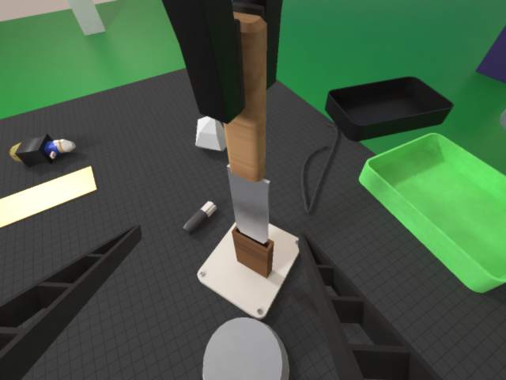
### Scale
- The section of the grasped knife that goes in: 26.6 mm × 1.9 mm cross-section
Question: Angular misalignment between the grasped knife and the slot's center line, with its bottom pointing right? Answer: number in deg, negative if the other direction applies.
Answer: 0
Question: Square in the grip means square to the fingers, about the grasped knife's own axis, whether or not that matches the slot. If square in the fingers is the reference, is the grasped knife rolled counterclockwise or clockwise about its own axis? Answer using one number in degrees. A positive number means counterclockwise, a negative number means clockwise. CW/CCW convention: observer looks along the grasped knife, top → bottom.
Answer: 3
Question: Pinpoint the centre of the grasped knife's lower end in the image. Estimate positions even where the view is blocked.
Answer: [252, 237]
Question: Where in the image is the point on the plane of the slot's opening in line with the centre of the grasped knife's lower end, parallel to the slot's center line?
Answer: [252, 242]
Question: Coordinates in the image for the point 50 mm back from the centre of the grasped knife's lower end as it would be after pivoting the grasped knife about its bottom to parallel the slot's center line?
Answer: [249, 198]
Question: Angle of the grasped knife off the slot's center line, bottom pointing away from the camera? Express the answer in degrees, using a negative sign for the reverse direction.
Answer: 0
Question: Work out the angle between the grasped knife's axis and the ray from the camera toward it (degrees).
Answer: 28 degrees
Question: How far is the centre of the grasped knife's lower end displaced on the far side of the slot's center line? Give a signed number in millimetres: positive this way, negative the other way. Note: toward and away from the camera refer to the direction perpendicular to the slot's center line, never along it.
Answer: -5.4
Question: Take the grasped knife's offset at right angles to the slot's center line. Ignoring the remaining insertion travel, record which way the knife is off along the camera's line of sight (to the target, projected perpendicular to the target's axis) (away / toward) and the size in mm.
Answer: Toward, 5.4 mm
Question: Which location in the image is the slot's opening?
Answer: [252, 236]
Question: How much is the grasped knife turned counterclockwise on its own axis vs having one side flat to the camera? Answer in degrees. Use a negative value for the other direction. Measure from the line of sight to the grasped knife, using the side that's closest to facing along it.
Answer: -34
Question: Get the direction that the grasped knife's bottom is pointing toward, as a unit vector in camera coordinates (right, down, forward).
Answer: [0.04, 0.63, 0.77]
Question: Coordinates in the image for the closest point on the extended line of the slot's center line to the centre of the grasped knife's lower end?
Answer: [252, 231]
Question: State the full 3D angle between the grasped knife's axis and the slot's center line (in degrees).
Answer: 0 degrees
